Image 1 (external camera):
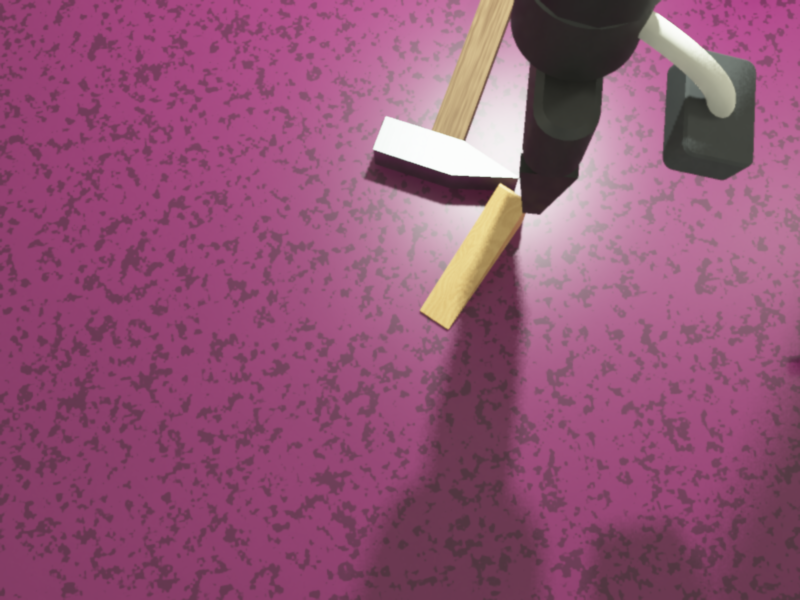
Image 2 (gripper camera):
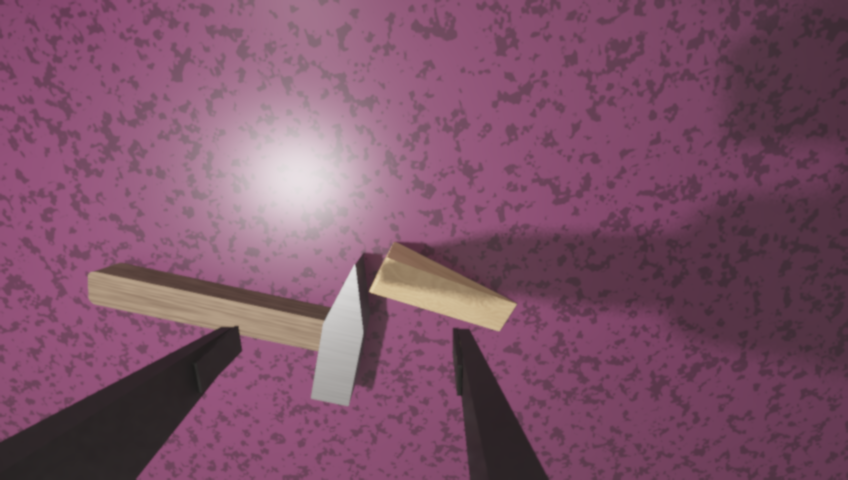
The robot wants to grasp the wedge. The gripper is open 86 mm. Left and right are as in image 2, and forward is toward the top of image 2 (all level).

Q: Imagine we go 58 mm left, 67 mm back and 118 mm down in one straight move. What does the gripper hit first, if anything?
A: The hammer
